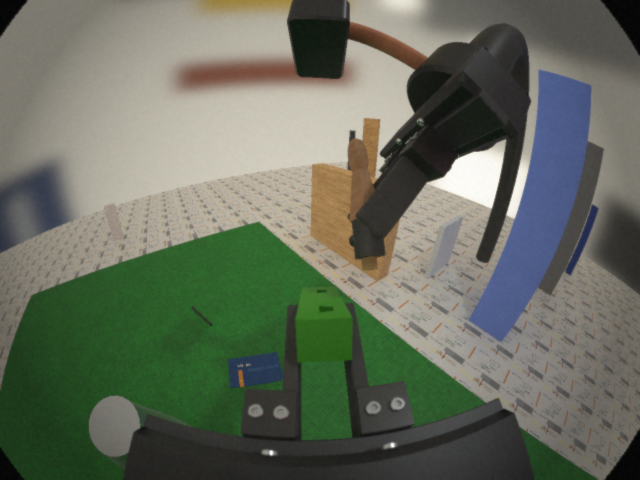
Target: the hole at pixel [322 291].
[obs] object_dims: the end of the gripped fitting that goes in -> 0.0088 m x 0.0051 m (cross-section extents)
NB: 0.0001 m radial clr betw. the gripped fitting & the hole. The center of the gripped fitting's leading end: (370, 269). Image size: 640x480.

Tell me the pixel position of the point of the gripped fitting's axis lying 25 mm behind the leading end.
(366, 224)
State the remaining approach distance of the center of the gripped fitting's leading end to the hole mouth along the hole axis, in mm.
10.0 mm
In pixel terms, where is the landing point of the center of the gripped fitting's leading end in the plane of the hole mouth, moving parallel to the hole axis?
(371, 288)
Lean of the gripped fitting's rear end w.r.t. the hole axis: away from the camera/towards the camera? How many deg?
9° away
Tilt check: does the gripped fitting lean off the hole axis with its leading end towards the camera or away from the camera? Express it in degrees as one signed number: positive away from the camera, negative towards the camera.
-9
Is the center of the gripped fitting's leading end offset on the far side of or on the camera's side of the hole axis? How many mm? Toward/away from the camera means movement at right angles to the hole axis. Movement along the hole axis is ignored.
Can't tell exactly from this view: probably between 4.0 mm to the camera's side and 7.0 mm to the far side. I'd look again from closer, or from another side.
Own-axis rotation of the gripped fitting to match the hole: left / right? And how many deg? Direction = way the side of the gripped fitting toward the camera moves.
Hard to tell from this view: somewhere between 40° left and 11° left. A closer look or another angle would help.
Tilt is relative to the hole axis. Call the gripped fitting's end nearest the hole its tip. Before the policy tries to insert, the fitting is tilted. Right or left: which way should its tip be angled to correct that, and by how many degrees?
Left, 3 degrees
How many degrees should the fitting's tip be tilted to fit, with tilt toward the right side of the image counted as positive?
-3°
